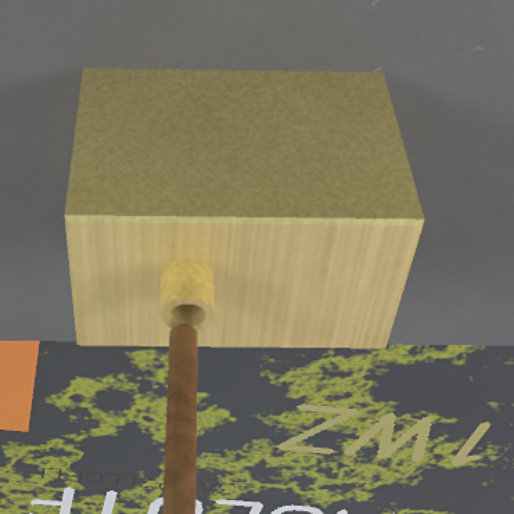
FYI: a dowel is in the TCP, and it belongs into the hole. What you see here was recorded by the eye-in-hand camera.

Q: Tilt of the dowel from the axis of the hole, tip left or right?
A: right
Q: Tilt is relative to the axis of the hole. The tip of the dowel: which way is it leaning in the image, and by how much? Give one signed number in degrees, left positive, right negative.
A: -1.6°
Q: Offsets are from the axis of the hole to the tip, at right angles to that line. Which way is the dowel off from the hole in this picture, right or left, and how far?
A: Left, 1 mm
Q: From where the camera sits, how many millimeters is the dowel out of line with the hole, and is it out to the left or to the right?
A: 1 mm, to the left
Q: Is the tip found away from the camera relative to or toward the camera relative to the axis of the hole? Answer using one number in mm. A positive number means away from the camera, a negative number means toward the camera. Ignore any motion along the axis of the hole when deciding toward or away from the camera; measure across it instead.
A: +3
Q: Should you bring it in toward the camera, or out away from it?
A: In toward the camera
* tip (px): [183, 330]
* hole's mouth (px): [187, 315]
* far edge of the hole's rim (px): [187, 326]
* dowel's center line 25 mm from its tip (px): [179, 494]
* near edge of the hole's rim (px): [187, 303]
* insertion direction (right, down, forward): [0.00, -0.66, 0.75]
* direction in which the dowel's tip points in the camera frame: [0.03, -0.66, 0.75]
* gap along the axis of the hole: 0 mm
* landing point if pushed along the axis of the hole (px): [183, 329]
